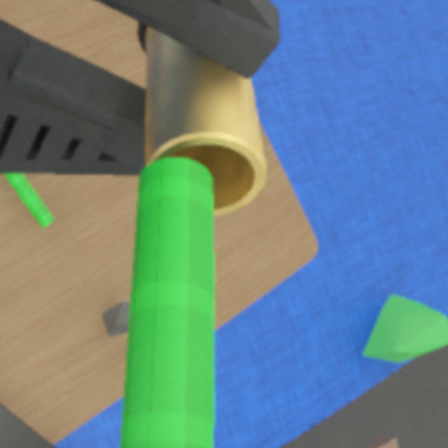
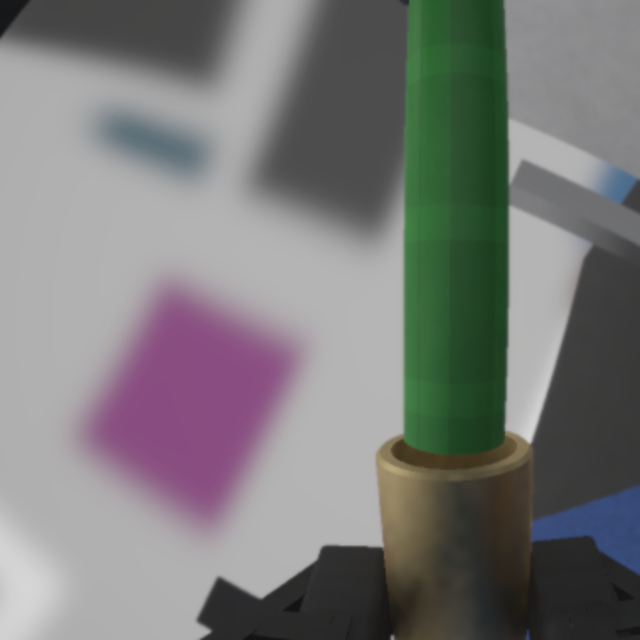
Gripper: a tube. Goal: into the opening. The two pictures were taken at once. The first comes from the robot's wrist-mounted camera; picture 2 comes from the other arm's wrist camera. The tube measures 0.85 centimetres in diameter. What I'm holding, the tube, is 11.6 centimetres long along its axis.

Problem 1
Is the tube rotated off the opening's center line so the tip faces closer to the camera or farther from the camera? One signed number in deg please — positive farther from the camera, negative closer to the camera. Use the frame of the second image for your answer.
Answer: 1
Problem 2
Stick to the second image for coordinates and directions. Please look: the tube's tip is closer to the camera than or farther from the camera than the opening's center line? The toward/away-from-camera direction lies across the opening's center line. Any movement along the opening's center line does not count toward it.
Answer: closer
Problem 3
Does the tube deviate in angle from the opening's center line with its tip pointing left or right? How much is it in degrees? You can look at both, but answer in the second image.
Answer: left, 3°
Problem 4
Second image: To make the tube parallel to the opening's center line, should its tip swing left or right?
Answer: right
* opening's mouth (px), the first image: (206, 179)
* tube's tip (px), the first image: (175, 182)
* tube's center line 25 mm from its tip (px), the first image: (169, 386)
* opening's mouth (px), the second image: (453, 446)
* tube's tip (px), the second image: (454, 437)
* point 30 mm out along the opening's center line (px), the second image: (441, 125)
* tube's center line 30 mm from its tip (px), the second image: (457, 82)
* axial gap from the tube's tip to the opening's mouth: 2.3 mm
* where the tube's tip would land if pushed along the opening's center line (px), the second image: (455, 462)
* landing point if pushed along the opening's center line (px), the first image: (175, 168)
